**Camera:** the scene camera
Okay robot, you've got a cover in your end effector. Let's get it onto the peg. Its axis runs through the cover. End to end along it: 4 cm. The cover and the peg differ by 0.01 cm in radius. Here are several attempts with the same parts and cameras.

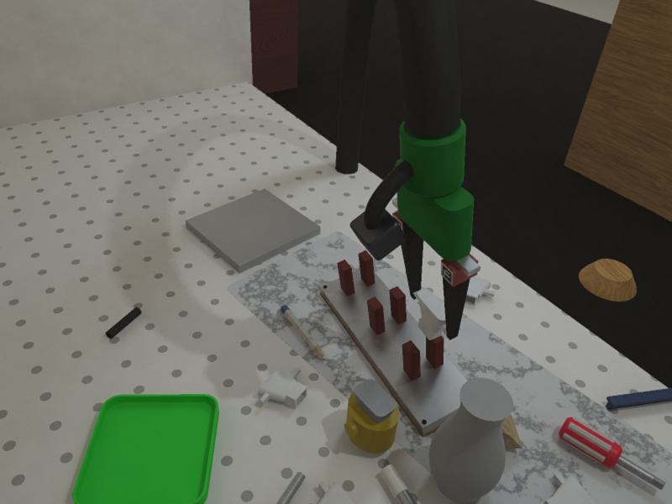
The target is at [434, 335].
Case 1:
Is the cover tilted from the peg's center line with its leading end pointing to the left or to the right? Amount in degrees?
6° left

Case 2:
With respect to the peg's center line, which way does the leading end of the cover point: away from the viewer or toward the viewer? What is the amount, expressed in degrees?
1° toward

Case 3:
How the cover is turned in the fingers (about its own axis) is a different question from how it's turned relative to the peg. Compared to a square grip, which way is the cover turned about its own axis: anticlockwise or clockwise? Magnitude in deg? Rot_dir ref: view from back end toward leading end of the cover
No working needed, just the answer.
0°

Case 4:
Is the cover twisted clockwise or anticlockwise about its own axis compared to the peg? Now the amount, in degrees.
0°

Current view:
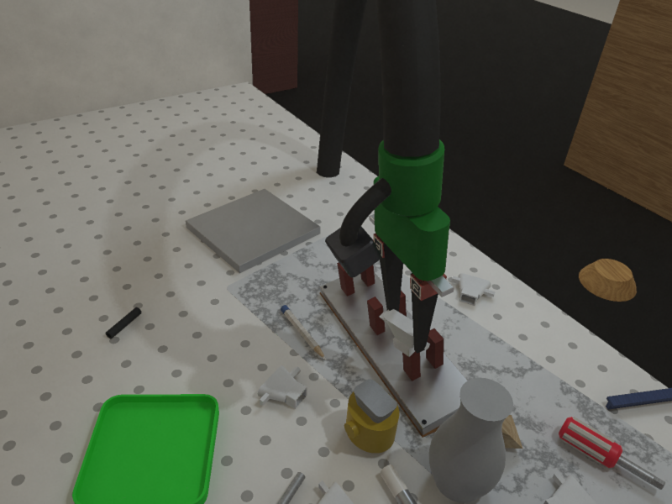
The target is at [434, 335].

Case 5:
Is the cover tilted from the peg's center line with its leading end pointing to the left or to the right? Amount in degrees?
3° right

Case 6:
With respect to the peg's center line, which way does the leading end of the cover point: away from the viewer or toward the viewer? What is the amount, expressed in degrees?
1° away

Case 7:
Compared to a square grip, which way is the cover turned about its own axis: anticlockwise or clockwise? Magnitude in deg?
17° anticlockwise

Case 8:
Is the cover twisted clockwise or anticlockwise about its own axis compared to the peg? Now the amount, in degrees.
17° anticlockwise
